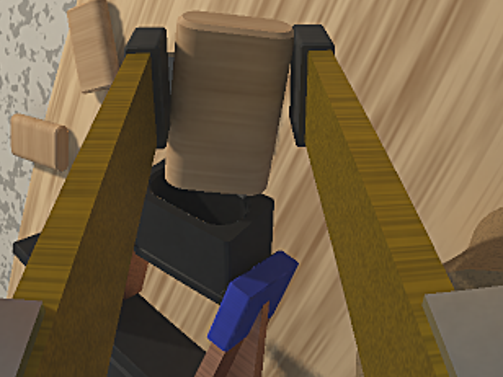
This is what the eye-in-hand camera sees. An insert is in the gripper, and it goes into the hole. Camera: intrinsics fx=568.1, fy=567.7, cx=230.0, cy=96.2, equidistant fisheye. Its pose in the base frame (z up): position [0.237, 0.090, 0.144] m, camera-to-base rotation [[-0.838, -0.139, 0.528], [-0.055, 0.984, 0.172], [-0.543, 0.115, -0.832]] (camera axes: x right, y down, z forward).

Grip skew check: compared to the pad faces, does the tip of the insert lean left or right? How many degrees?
Left, 8 degrees
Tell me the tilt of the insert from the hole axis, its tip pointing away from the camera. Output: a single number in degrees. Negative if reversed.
0
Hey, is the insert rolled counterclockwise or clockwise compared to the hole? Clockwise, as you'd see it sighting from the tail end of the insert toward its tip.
Counterclockwise
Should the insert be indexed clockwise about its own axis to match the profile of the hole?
Yes
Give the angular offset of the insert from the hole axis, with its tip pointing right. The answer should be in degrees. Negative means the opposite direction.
-7
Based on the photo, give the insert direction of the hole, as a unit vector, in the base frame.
[0.12, 0.95, -0.30]
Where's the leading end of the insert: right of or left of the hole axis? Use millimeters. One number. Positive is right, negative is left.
5
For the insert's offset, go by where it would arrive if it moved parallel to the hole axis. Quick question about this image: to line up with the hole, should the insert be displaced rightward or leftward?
It should be displaced leftward.
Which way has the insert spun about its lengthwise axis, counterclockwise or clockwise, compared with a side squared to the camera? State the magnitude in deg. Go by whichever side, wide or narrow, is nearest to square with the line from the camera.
Counterclockwise, 3 degrees
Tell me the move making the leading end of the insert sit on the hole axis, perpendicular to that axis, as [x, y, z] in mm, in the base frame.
[6.4, -1.1, -0.7]
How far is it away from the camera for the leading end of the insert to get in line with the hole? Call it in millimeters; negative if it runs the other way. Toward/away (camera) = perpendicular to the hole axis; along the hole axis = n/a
5
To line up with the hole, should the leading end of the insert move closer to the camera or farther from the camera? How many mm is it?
Farther, 5 mm
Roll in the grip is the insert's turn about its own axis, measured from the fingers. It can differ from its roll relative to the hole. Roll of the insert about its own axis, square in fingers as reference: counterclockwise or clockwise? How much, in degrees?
0 degrees
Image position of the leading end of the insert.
[215, 182]
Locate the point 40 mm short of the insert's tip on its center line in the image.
[236, 29]
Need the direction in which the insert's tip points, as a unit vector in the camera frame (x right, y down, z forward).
[-0.12, 0.88, 0.46]
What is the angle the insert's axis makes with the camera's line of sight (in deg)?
54 degrees
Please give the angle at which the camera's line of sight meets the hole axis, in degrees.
52 degrees
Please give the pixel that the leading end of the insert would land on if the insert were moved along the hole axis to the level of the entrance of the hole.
[216, 204]
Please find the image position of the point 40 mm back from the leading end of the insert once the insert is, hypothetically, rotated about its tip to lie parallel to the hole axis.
[211, 29]
